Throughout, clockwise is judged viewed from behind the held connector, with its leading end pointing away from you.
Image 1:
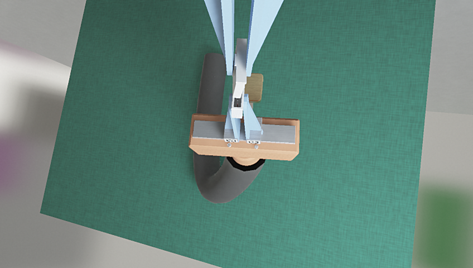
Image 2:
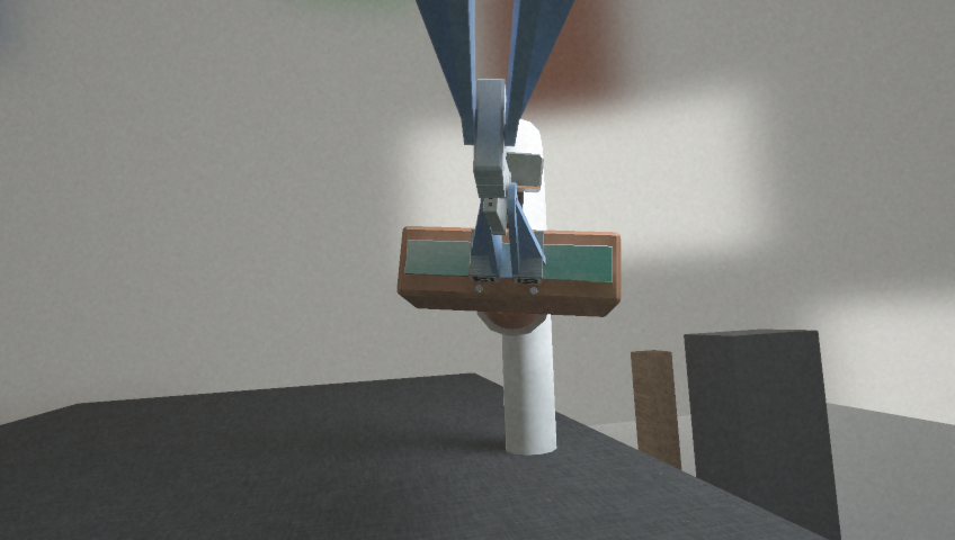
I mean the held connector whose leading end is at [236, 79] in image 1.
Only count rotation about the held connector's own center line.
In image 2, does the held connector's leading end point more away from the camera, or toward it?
toward

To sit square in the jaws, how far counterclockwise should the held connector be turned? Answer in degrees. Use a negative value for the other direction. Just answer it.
-2
